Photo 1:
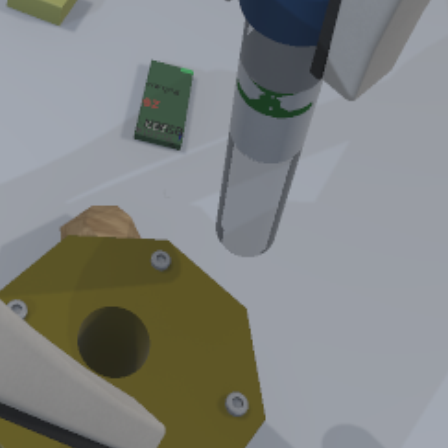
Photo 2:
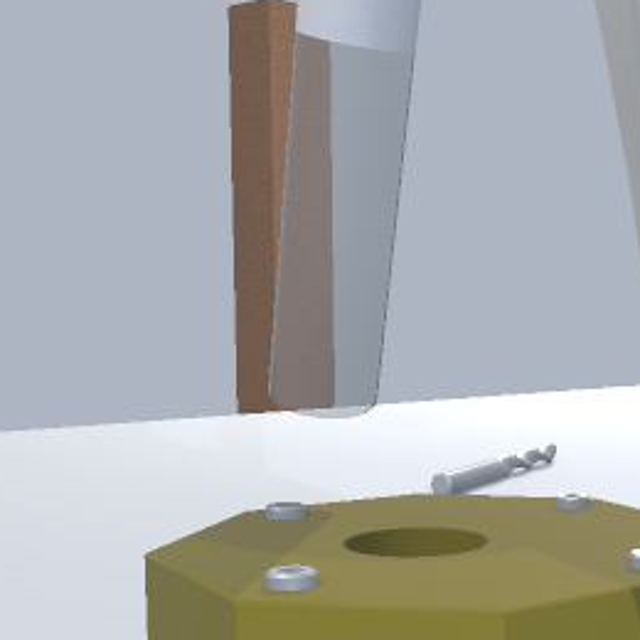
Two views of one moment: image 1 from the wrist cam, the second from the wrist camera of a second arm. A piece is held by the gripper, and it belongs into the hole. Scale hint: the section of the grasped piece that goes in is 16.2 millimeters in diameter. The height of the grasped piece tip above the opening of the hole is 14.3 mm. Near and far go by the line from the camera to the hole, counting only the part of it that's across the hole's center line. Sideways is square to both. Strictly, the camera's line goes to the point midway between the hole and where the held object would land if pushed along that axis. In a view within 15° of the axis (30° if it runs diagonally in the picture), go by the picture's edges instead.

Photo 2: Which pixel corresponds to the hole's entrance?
[416, 541]
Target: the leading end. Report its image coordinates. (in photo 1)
[245, 229]
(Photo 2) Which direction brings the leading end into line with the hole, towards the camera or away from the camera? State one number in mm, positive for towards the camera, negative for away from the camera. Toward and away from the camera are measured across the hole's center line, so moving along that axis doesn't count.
40
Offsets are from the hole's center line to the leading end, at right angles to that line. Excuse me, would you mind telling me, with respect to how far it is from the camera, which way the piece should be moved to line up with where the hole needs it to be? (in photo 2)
Nearer the camera
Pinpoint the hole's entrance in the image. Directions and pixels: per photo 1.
[113, 340]
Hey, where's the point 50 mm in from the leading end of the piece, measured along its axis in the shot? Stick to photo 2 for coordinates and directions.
[353, 73]
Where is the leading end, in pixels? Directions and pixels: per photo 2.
[323, 401]
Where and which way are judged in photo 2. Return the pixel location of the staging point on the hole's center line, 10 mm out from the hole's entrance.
[416, 464]
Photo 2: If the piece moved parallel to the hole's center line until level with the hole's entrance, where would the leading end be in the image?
[324, 491]
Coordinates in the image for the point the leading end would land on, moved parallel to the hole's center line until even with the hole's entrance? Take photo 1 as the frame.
[231, 257]
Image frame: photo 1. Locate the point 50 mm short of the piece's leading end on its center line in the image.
[265, 139]
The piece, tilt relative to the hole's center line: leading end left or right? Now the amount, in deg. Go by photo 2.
Left, 6°
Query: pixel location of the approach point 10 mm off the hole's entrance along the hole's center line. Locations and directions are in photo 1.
[121, 321]
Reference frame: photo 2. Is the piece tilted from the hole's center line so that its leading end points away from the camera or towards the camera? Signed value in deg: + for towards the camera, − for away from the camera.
-15
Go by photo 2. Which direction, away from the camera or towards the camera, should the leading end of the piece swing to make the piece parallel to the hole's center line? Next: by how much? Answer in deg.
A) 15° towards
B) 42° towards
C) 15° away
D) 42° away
A
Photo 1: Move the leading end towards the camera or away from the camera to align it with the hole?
Towards
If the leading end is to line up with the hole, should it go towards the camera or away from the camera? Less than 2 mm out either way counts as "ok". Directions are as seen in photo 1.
Towards
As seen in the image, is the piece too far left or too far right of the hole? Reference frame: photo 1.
Too far right
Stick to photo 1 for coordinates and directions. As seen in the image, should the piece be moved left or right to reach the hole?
Left
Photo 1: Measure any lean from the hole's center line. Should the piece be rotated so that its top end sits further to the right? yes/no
yes
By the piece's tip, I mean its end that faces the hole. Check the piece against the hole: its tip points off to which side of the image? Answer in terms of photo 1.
Right
